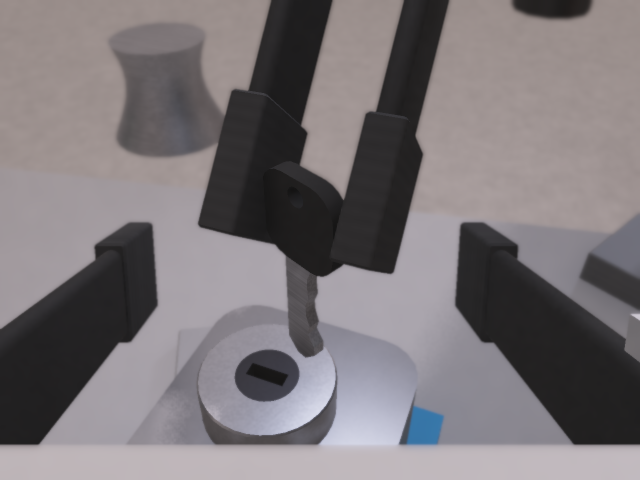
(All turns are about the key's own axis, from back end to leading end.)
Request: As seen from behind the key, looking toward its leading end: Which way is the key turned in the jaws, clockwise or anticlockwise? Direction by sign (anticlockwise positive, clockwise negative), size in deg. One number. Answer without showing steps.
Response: -25

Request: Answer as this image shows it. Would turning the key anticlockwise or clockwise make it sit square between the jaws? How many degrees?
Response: anticlockwise, 25°

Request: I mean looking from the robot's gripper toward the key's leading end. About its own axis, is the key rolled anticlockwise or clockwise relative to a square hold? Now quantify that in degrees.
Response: clockwise, 25°

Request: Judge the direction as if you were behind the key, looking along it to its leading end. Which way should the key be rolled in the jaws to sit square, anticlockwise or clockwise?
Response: anticlockwise
